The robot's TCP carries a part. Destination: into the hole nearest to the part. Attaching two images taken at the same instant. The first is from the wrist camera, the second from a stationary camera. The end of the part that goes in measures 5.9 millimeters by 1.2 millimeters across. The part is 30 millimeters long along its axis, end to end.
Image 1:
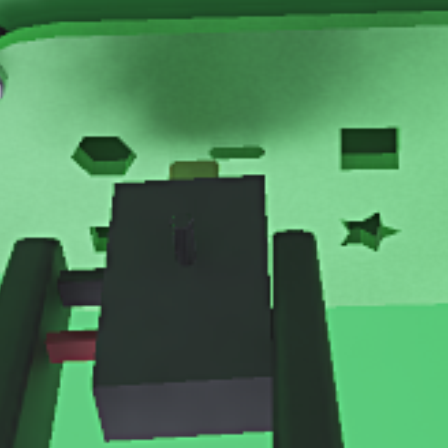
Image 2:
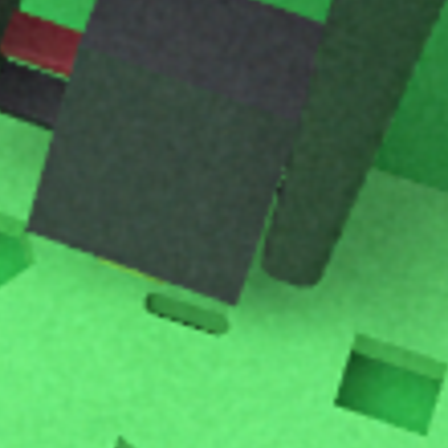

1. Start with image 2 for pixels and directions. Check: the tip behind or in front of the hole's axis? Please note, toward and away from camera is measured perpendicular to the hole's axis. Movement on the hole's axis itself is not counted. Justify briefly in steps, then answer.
Image 2: tip at x=132, y=268, hole at x=186, y=314
Image 1: tip at x=194, y=164, hole at x=236, y=153
Let g be the gap along the axis, d the offset away from image 2's camera, and s the offset to the right in image 2
s ≈ -4.8 mm
In image 2 it looks 2.2 mm out along the axis: 0.59 g + 0.81 d + 0.01 s = 2.2
In image 1 it looks 1.4 mm out along the axis: 0.74 g - 0.66 d - 0.1 s = 1.4
Solving: g = 2.3 mm, d = 1.1 mm
Answer: Behind

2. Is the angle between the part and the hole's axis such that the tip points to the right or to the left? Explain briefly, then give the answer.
Tip at x=132, y=268
30 mm back along its center line: x=205, y=35
If it were straight, that would be at x=191, y=30
The difference has a component of 14.7 px to the right
At about 14.12 px/mm, that's 14.7 / 14.12 = 1.0 mm
Its rear end leans asin(1.0 / 30) = 2° that way, so its tip points to the left
Answer: Left

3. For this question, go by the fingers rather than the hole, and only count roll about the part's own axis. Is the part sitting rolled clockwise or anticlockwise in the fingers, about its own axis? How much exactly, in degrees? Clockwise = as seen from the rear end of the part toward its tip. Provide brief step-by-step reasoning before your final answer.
Across its tip, its midline runs from x=95, y=254 to x=168, y=281
Square in the fingers, that would run from x=95, y=254 to x=168, y=281
So it's rolled about 0°
Answer: 0 degrees

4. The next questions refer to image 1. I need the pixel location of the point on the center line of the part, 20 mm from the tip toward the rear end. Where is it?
x=189, y=315

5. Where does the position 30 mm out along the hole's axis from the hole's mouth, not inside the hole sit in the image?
x=228, y=390

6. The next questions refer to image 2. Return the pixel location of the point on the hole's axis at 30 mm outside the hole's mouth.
x=249, y=79

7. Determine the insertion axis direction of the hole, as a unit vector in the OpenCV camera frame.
[0.01, 0.68, 0.73]

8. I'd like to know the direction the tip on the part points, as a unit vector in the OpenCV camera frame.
[-0.03, 0.67, 0.74]

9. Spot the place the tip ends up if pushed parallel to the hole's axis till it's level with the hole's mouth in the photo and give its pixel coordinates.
x=127, y=285

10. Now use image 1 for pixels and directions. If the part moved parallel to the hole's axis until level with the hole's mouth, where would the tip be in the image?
x=195, y=149

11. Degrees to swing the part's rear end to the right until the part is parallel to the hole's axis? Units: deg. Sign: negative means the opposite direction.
-2

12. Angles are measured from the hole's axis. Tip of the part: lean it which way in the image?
Right
